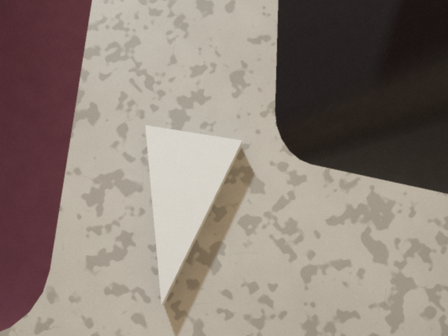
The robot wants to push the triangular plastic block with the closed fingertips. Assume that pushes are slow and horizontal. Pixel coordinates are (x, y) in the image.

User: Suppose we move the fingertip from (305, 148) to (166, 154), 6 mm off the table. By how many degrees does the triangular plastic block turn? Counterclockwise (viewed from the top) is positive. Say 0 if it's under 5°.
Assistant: 43
